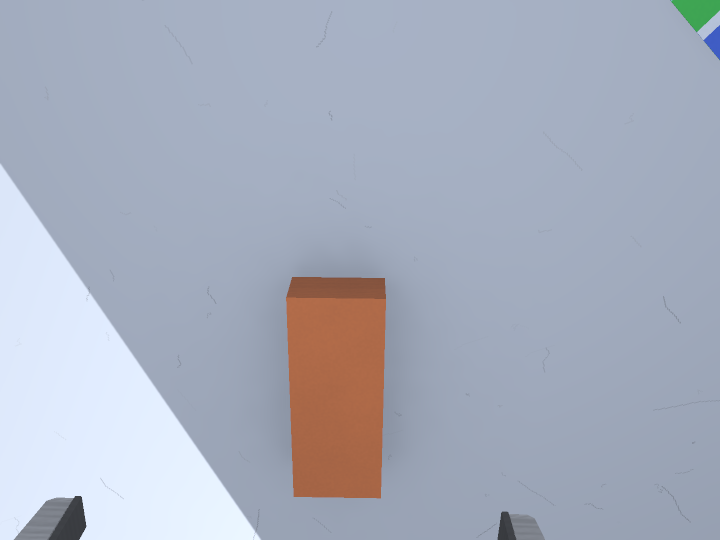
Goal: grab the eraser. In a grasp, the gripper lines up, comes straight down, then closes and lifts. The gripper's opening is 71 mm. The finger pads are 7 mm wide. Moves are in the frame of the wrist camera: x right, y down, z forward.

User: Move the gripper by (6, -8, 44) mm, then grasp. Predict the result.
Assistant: The fingers miss it, and close on air.
